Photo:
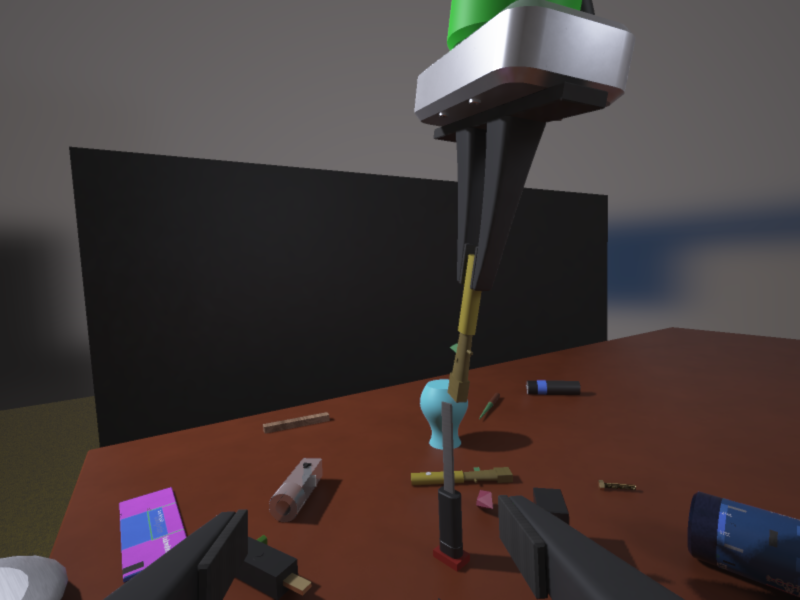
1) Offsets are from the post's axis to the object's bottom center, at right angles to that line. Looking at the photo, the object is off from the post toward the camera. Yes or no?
Yes
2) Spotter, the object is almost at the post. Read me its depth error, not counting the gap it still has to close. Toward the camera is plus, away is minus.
+4.7 mm
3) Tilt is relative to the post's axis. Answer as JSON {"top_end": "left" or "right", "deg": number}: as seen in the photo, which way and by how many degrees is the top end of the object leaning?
{"top_end": "right", "deg": 9.1}
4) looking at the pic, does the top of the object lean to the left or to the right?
right
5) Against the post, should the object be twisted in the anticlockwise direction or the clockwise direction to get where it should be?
anticlockwise
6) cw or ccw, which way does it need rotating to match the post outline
ccw
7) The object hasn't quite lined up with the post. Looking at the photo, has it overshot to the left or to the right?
It has overshot to the right.
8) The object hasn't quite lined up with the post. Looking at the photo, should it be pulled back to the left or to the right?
It should be pulled back to the left.
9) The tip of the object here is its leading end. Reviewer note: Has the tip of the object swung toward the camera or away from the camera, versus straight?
The tip has swung 7.6° away from the camera.
